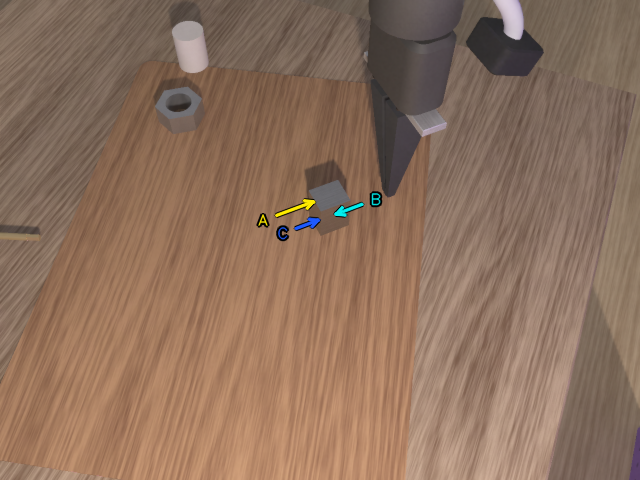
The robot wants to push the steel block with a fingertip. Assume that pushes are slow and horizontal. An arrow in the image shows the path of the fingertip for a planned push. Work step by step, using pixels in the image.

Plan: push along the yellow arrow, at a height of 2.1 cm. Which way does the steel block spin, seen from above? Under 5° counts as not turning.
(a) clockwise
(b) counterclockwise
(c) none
Center of mass: (329, 208)
Path: (276, 215) to (313, 201)
Looking along the push, its line passes 0.9 cm left of the center of mass.
Pushing on the left turns it clockwise.
Answer: a
